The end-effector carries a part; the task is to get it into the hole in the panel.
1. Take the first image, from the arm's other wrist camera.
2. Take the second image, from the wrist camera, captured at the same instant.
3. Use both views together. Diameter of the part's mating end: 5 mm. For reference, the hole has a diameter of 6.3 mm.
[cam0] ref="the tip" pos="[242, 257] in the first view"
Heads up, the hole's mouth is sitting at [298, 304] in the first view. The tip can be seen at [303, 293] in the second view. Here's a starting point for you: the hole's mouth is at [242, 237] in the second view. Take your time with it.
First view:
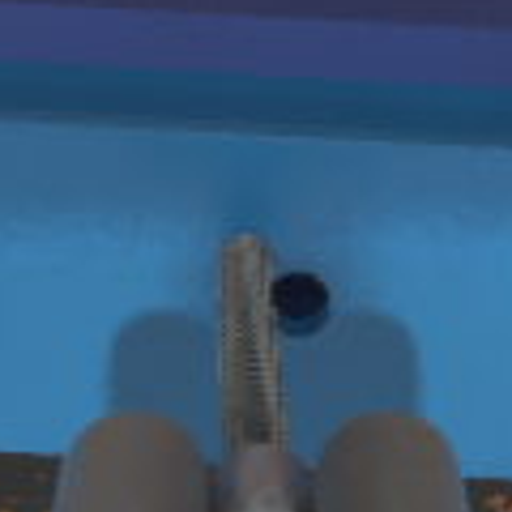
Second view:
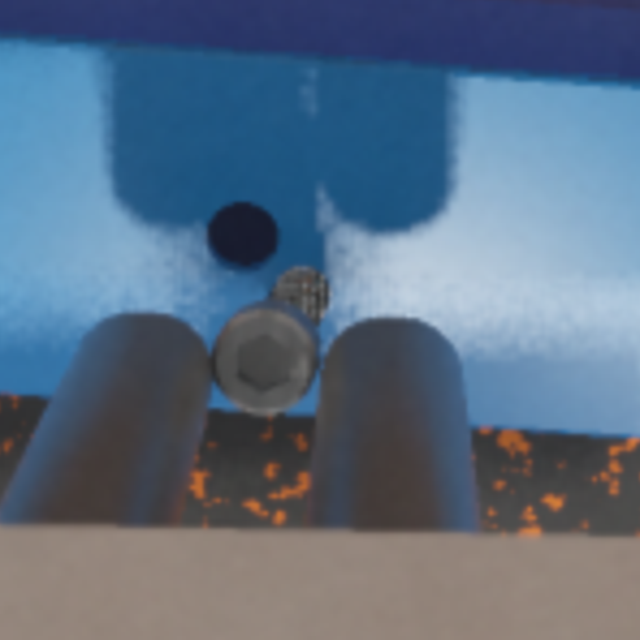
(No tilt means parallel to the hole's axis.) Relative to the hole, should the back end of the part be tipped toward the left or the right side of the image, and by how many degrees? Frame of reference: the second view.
Toward the right side, 5 degrees
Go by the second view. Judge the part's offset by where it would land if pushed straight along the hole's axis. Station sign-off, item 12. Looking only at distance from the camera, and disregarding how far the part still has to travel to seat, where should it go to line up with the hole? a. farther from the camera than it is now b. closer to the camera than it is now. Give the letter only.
b
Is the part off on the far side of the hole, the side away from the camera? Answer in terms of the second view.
Yes
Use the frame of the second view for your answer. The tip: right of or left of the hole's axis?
right
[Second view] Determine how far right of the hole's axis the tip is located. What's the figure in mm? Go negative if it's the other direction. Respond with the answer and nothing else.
+6.0
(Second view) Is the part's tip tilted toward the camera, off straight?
No.
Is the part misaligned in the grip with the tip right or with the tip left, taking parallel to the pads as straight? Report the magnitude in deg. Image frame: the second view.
4 degrees right
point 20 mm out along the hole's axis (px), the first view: [307, 491]
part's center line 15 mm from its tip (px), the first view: [252, 397]
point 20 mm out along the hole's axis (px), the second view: [224, 303]
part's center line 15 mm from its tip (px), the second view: [282, 329]
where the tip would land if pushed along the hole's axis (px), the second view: [303, 292]
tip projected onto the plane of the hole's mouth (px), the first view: [242, 254]
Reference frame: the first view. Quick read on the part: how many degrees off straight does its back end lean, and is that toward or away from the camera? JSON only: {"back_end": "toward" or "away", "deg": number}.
{"back_end": "away", "deg": 5}
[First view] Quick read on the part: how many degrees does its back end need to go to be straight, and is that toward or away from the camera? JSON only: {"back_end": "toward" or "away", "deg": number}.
{"back_end": "toward", "deg": 5}
